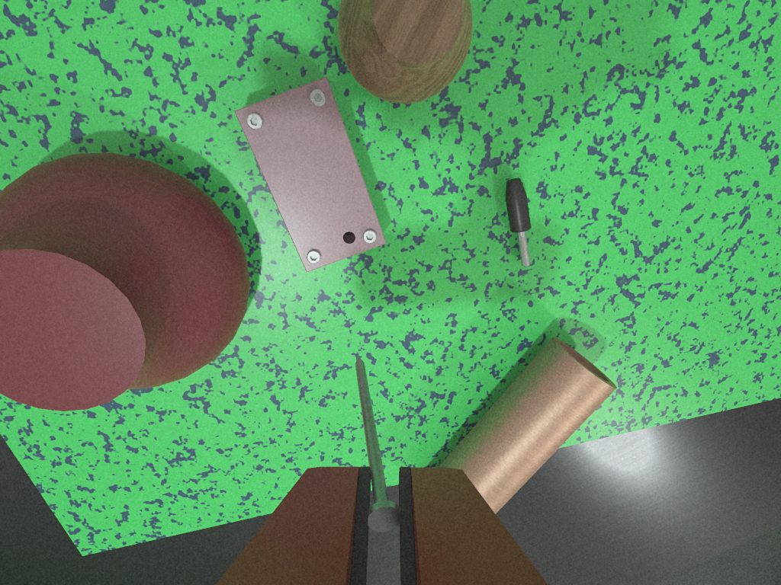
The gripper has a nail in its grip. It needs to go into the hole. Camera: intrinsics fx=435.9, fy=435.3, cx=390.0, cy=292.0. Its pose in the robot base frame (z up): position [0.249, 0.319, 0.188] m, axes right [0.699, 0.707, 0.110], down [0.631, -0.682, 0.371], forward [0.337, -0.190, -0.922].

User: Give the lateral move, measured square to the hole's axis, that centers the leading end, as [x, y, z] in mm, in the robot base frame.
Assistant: [-3.1, 3.1, 0.0]
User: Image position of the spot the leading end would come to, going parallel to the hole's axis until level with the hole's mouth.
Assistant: (349, 248)
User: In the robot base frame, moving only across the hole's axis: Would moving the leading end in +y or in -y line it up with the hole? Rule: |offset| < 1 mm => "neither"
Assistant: +y
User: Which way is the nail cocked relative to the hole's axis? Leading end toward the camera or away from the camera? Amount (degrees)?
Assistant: toward, 1 degree
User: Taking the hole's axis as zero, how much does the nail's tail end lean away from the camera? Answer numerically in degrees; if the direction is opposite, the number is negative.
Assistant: 1
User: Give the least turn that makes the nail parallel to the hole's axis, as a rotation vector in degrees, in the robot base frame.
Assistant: [1, -2, 0]
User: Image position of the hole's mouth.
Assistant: (349, 237)
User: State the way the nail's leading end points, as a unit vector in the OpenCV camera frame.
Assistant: [-0.15, -0.38, 0.91]
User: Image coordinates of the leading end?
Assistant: (358, 357)
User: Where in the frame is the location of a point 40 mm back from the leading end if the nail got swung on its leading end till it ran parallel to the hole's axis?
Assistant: (371, 505)
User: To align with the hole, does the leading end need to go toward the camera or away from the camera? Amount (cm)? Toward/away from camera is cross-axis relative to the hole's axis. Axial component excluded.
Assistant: toward, 0.44 cm
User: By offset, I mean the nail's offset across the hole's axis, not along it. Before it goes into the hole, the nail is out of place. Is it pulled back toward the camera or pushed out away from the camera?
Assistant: Pushed out
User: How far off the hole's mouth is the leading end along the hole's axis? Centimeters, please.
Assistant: Unclear from nearly end-on: about 8.10 to 10.00 cm. A side view would settle it.
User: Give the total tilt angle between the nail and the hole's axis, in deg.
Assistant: 2 degrees
